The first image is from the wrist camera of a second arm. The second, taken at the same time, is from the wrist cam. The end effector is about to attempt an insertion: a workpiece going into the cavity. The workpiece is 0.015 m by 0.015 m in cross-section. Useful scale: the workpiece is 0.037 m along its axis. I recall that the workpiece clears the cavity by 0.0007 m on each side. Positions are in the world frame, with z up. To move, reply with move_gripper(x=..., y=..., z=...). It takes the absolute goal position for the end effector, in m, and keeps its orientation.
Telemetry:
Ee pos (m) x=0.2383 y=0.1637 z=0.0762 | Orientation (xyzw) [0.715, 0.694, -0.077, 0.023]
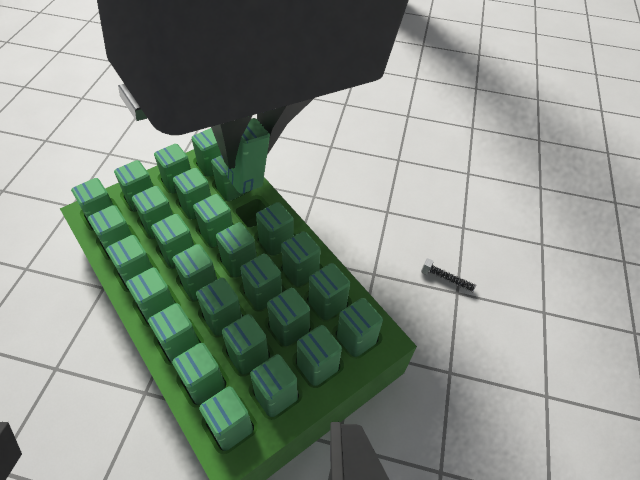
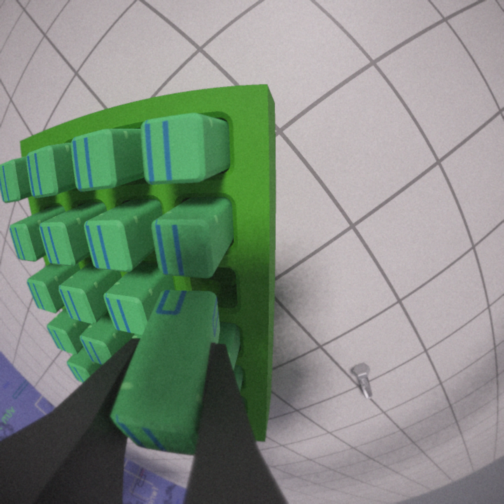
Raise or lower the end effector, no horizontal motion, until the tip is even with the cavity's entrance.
move_gripper(x=0.2383, y=0.1637, z=0.0569)
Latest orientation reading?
[0.715, 0.694, -0.077, 0.023]
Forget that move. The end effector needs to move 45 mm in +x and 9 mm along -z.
move_gripper(x=0.2833, y=0.1637, z=0.0672)
